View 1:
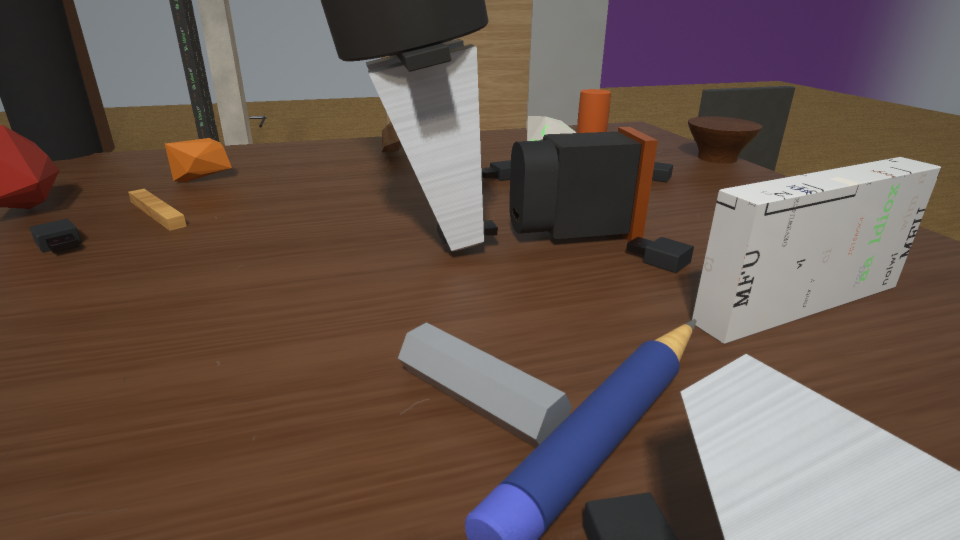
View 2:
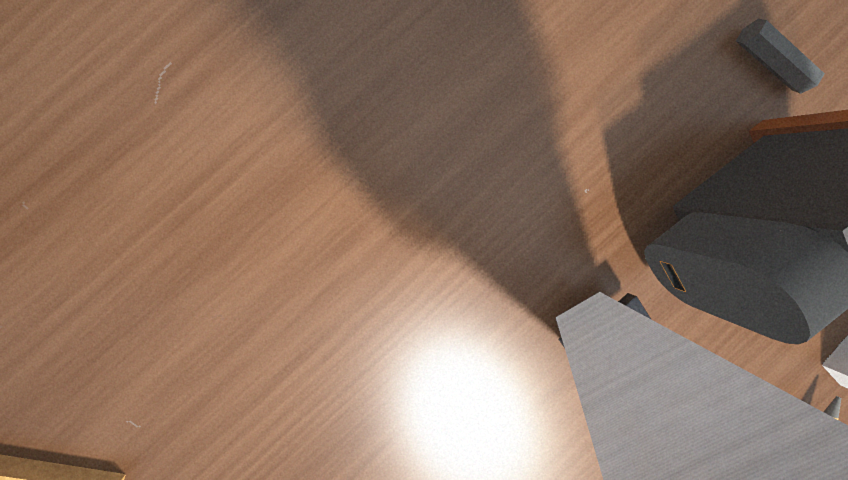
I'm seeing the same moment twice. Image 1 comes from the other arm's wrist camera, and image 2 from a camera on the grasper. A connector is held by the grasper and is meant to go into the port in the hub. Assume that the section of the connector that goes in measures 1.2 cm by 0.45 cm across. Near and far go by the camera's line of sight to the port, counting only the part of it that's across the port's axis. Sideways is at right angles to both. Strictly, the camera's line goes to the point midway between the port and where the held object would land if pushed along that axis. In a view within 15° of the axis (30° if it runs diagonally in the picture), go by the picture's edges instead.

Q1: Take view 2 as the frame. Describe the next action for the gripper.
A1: Tilt the connector's rear end 4° toward the top of the picture, pivoting on its tip. Shift the connector 1 mm toward the top of the picture and 7 mm to the near side. Then push it straight in.
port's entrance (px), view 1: (515, 214)
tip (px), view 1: (494, 227)
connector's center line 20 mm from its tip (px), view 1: (459, 228)
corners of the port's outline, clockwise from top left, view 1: (513, 206), (518, 214), (518, 222), (512, 214)
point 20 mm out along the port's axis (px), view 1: (480, 216)
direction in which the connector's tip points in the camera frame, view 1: [0.97, -0.05, 0.24]
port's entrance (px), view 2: (672, 276)
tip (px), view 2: (639, 305)
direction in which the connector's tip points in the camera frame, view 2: [0.77, -0.64, 0.08]
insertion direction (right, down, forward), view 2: [0.80, -0.60, 0.04]
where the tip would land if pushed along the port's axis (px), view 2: (668, 283)
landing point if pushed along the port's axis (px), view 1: (518, 225)
